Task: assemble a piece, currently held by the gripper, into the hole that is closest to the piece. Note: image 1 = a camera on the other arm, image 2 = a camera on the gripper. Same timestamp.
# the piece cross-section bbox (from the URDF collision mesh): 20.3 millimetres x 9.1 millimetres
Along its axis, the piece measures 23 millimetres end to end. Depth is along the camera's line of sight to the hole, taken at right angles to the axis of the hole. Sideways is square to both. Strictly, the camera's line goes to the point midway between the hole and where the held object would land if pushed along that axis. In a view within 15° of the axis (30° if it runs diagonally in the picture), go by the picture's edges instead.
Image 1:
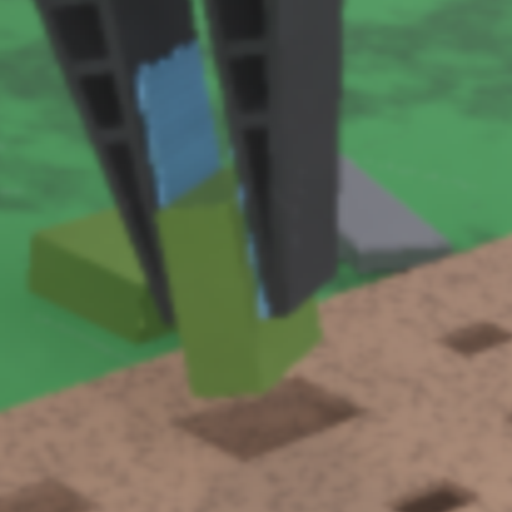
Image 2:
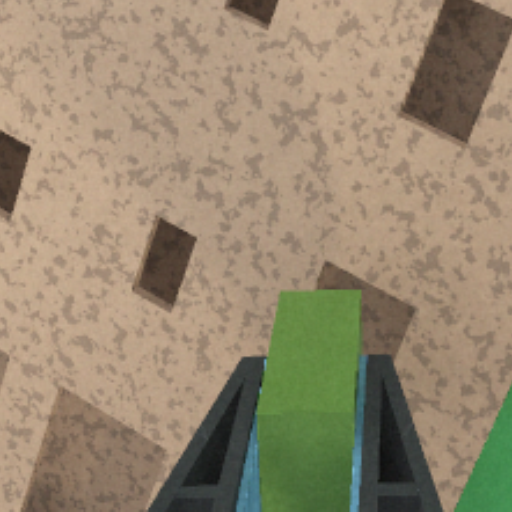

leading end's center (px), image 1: (259, 368)
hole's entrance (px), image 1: (271, 417)
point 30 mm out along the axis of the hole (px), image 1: (304, 186)
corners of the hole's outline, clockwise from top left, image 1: (168, 422), (296, 375), (370, 411), (243, 462)
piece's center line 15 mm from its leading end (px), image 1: (237, 247)
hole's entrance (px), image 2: (338, 362)
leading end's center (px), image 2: (323, 370)
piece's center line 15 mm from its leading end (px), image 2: (313, 454)
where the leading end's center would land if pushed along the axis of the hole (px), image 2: (347, 338)
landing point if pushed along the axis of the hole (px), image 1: (251, 425)
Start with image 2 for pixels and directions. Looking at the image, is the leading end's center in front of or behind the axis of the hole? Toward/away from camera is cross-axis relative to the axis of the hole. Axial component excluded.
in front
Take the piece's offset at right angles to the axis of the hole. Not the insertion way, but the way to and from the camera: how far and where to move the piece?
3.6 mm farther from the camera
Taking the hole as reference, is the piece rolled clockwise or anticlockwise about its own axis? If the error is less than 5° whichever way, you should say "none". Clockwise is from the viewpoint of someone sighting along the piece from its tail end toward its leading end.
anticlockwise
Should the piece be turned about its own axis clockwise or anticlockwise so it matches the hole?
clockwise
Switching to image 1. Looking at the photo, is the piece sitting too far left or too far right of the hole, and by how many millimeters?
Too far left, 2.2 mm
